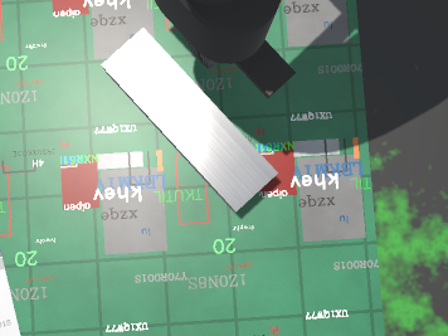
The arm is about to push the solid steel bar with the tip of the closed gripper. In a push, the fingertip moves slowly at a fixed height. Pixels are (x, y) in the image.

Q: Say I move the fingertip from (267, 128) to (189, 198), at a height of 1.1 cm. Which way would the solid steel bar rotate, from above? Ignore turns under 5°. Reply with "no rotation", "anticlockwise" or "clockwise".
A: clockwise
